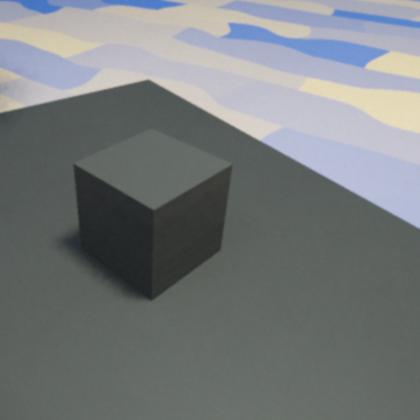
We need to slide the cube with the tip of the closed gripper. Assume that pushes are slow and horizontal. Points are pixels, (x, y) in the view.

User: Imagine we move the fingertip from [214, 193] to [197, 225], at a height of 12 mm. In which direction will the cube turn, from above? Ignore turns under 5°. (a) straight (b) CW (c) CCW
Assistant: b
